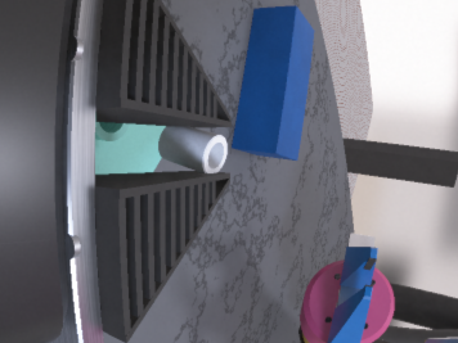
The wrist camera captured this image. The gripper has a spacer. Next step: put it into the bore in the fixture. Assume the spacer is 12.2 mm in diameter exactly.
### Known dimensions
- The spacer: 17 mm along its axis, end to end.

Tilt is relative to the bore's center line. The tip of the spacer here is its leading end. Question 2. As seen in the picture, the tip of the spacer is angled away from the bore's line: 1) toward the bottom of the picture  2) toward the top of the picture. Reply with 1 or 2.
2
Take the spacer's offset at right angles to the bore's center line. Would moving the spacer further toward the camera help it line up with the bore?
Yes
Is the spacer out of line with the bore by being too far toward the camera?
No
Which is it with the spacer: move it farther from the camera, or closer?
Move it closer to the camera, 3.8 mm.
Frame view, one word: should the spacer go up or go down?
up
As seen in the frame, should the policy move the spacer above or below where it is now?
Above
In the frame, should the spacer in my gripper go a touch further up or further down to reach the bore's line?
up
